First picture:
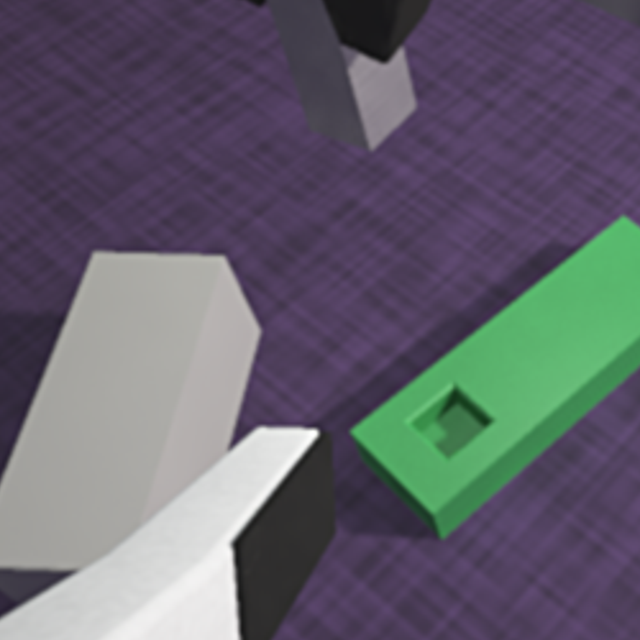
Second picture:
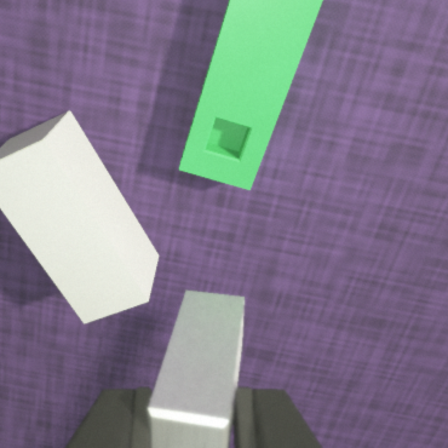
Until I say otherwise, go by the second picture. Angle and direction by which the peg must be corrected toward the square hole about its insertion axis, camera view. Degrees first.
15.7° clockwise
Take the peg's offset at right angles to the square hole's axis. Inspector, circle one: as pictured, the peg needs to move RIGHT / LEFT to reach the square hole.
Right
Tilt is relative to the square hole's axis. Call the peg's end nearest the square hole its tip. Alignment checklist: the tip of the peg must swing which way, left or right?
left
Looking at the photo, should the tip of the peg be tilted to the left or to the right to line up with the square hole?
To the left.
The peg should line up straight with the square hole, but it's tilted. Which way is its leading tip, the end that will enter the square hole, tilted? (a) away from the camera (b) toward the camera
a
